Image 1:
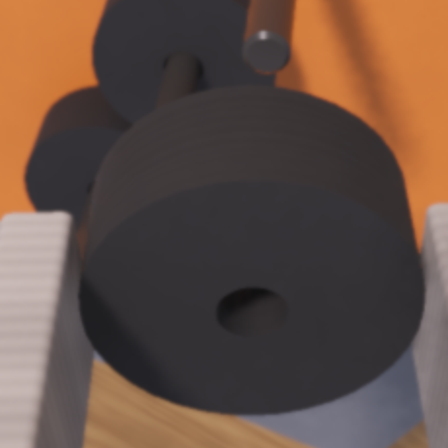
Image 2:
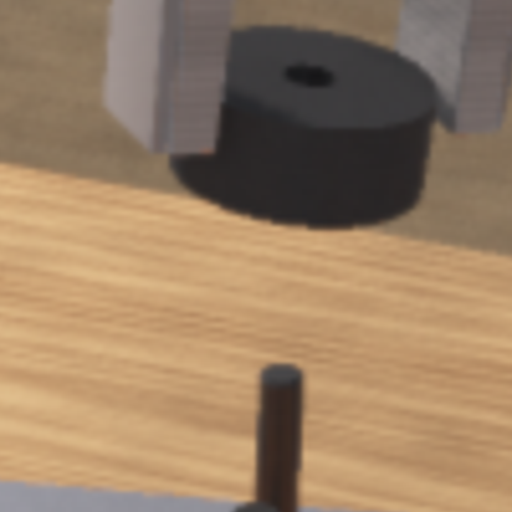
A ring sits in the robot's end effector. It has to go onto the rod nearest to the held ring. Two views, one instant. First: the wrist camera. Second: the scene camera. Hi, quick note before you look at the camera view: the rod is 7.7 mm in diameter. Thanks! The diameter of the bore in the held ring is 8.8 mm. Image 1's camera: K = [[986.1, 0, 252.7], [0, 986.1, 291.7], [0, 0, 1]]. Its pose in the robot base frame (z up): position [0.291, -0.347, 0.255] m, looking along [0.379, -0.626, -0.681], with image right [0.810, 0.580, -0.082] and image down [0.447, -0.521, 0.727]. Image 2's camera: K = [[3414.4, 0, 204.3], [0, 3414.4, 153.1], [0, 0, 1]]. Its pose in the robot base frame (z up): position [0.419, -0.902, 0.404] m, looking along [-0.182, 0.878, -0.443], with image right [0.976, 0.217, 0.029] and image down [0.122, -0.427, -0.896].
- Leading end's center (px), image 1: (250, 215)
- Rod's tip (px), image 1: (266, 55)
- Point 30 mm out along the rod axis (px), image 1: (250, 181)
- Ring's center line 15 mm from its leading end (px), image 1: (252, 299)
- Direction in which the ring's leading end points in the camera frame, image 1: [-0.02, -0.73, 0.69]
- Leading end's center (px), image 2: (295, 174)
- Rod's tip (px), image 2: (282, 371)
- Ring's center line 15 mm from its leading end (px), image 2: (307, 88)
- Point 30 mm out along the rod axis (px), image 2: (289, 209)
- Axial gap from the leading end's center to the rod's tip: 3.6 cm
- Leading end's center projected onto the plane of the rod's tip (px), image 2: (286, 372)
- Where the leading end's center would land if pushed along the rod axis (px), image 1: (269, 58)

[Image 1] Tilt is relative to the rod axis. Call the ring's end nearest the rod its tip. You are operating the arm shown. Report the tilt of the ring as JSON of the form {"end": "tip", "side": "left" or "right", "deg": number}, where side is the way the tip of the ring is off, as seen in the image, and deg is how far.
{"end": "tip", "side": "left", "deg": 6}

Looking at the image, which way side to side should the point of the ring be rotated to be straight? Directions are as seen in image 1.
Right

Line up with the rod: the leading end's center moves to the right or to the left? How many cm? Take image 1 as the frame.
Left, 0.1 cm

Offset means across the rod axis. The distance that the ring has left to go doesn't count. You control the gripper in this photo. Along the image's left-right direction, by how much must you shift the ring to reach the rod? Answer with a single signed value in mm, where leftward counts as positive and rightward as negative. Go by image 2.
+1 mm

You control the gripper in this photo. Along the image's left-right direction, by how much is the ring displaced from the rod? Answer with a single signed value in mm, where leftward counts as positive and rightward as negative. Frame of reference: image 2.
-1 mm

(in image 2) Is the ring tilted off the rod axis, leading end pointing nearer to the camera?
Yes

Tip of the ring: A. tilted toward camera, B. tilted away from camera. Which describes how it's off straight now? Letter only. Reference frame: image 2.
A
